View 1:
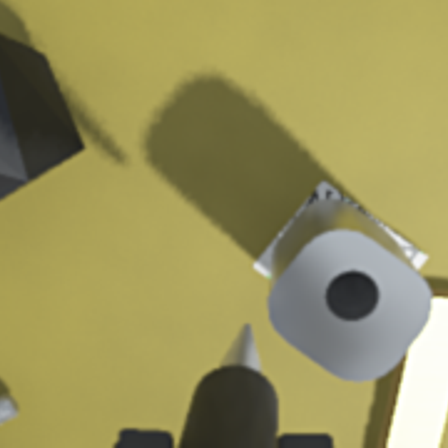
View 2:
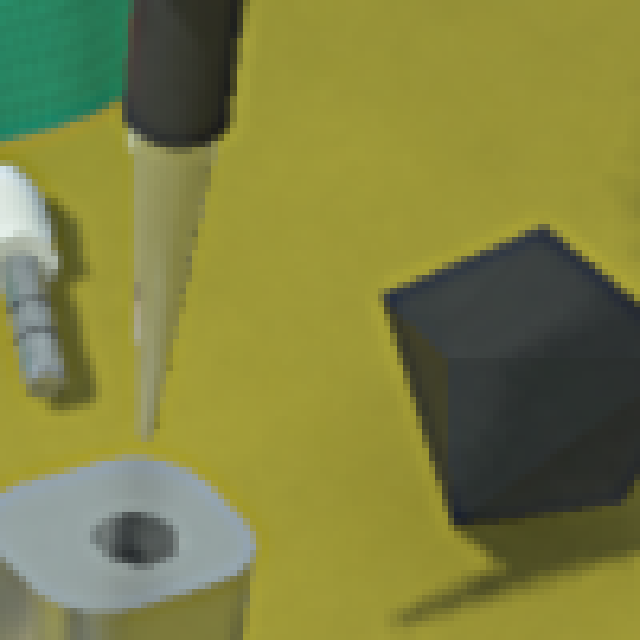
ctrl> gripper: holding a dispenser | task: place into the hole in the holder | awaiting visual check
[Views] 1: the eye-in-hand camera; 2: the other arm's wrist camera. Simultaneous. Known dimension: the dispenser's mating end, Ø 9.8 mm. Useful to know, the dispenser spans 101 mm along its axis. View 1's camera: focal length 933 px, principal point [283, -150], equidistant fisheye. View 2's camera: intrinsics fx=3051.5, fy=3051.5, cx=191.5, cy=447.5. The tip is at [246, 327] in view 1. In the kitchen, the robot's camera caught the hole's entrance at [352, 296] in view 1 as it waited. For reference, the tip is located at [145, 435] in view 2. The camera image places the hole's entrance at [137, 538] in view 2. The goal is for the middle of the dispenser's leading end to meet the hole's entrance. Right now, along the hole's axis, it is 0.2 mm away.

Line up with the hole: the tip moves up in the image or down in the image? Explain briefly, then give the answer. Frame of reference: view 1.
Tip at [246, 327], hole at [352, 296]
Gap along the axis ≈ 0.2 mm
Pushed straight in, it lands at [246, 327]
Its miss has a component of 31.2 px down in the image
Scale that way ≈ 4.95 px/mm
Offset = 31.2 / 4.95 = 6.3 mm
Answer: Up
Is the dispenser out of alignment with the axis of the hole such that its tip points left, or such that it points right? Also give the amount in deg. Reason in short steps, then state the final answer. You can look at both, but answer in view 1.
Tip at [246, 327]
50 mm back along its center line: [232, 420]
If it were straight, that would be at [232, 420]
The difference has a component of 0.0 px right
At about 7.31 px/mm, that's 0.0 / 7.31 = 0.0 mm
Its rear end leans asin(0.0 / 50) = 0° that way
Answer: 0°
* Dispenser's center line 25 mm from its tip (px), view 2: [163, 256]
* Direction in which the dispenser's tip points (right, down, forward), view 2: [-0.09, 0.82, 0.56]
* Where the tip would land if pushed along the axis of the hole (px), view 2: [145, 436]
